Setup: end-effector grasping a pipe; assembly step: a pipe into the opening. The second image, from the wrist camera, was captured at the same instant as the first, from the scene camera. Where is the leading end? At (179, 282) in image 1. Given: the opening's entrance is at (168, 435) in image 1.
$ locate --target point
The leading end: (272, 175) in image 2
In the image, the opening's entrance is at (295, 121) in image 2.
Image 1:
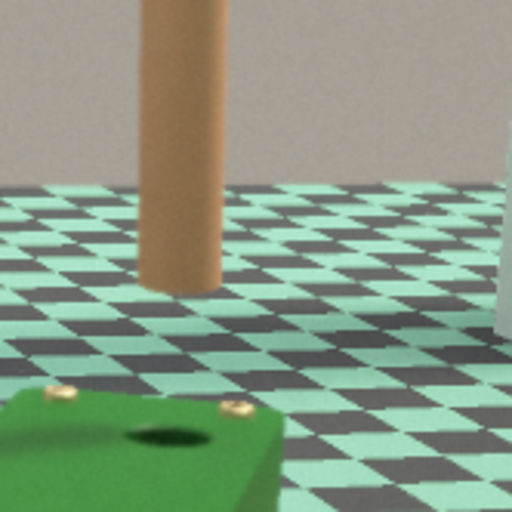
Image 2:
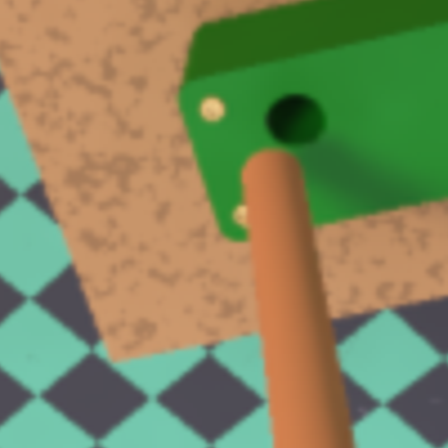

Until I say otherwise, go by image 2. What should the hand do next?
Tilt the pipe's back end 6.6 deg left, pivoting on its leading end. Move the pipe 3.1 mm right and 1.4 mm toward the camera. Then slide it straight in.
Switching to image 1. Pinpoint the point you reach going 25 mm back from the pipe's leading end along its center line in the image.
(183, 59)
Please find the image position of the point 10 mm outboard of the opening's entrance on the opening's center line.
(173, 348)
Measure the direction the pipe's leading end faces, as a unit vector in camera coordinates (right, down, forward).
[0.01, 0.92, 0.38]
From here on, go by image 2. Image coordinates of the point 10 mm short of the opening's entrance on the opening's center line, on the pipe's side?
(293, 149)
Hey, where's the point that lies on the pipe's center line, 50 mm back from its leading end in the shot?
(302, 366)
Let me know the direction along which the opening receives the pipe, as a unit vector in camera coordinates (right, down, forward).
[0.02, -0.43, 0.90]
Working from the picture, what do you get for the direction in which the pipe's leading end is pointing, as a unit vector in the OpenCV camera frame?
[-0.10, -0.43, 0.90]
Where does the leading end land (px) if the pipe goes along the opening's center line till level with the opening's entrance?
(276, 127)
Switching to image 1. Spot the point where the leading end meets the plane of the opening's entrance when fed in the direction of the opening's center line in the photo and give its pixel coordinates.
(170, 428)
